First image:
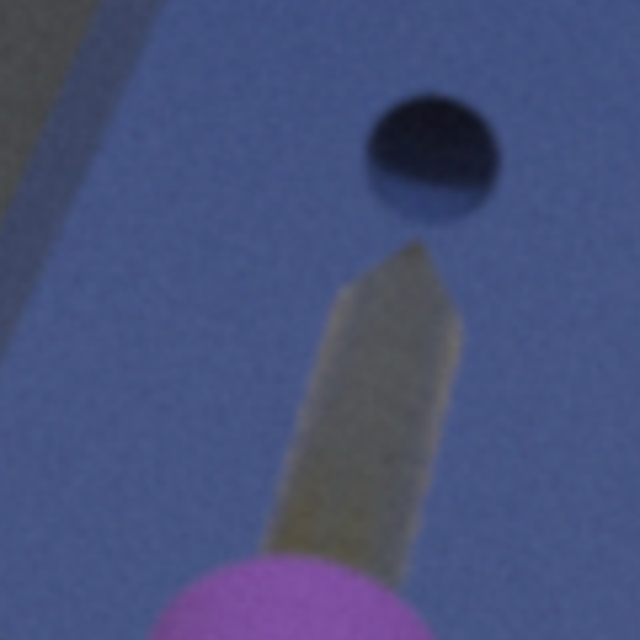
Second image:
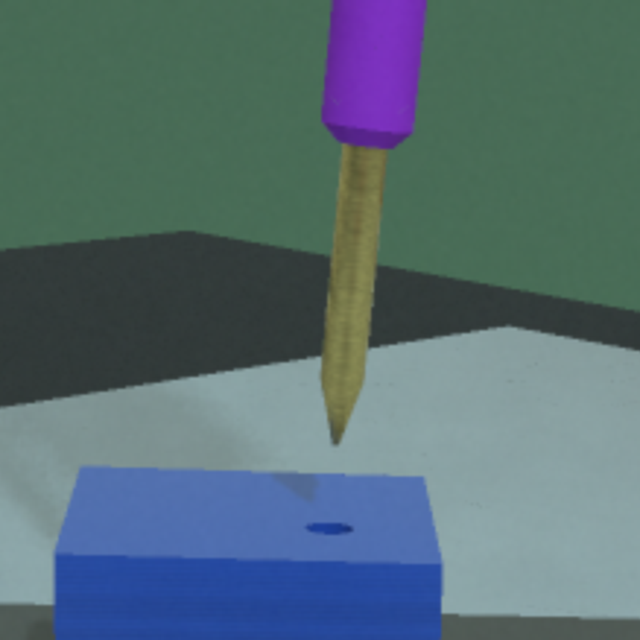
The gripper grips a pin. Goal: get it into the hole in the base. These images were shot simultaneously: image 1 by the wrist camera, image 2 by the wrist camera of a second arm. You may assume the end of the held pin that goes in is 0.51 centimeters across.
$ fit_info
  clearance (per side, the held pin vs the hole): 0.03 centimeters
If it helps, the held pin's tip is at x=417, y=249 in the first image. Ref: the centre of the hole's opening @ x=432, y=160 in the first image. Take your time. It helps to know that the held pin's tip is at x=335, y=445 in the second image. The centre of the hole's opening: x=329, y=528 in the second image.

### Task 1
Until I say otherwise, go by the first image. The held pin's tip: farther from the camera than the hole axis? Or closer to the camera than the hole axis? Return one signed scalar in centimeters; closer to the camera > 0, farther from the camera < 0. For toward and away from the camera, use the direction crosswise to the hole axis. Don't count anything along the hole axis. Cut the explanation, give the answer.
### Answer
0.0
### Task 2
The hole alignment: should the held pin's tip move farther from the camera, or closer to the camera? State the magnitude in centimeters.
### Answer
0.0 cm
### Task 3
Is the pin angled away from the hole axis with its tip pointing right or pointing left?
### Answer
right
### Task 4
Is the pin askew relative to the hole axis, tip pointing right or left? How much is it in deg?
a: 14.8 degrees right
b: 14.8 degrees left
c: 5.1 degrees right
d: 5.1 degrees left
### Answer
c
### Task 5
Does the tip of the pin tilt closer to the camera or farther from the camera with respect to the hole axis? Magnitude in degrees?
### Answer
closer, 0.6 degrees
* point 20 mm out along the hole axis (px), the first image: x=423, y=368
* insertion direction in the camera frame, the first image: [-0.01, -0.61, 0.79]
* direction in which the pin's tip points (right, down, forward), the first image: [0.08, -0.61, 0.79]
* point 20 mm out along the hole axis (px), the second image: x=332, y=357
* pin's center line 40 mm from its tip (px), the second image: x=370, y=89
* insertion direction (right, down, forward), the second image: [-0.06, 0.94, 0.35]
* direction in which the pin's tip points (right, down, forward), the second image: [-0.13, 0.95, 0.29]
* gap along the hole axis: 1.0 cm
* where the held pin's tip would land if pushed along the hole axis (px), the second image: x=333, y=528
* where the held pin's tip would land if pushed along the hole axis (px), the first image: x=422, y=152
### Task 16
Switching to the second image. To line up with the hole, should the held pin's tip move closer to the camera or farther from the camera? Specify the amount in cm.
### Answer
0.0 cm
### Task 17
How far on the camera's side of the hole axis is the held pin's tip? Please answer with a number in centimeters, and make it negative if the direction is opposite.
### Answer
0.0
